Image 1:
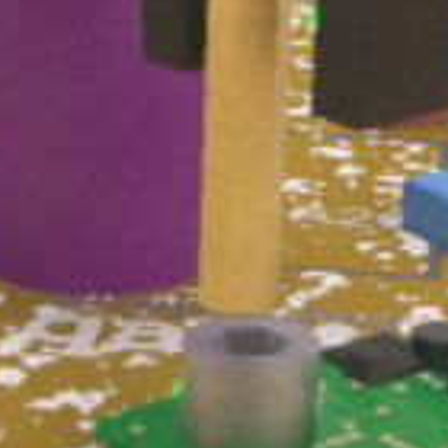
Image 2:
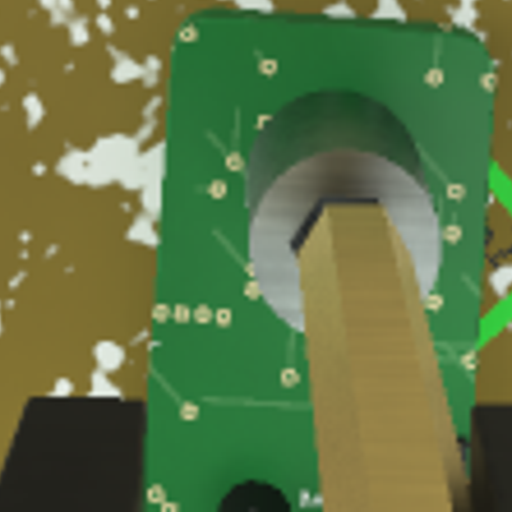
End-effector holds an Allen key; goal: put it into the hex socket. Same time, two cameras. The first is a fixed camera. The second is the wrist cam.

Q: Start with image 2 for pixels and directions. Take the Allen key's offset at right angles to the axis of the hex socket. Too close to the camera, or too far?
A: Too close.
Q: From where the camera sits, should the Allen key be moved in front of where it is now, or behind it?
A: behind
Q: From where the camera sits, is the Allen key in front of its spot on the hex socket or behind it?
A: in front
